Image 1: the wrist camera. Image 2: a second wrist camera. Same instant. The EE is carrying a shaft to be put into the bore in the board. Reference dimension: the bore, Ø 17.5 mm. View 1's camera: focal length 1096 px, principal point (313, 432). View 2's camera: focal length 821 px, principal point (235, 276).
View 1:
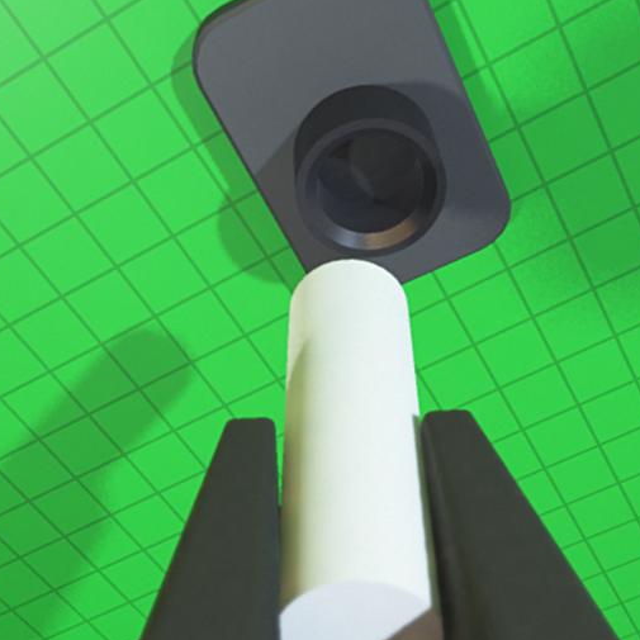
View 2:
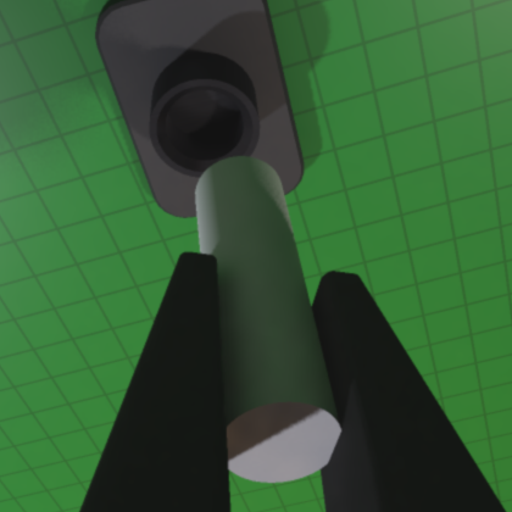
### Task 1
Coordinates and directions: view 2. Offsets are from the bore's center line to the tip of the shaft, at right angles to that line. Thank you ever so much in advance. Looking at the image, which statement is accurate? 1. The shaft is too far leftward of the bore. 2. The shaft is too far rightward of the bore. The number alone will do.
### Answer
2

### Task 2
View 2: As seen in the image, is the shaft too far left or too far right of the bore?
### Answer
Too far right

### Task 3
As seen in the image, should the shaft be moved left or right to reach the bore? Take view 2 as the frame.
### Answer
Left

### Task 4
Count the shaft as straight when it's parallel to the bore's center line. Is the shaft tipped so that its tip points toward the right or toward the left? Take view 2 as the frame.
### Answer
Its tip points toward the left.

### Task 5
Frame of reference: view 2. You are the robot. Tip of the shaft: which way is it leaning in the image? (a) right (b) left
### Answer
b

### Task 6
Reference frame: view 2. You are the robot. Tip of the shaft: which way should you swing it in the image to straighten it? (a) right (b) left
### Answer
a

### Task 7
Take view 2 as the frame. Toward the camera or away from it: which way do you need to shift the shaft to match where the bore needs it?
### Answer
Away
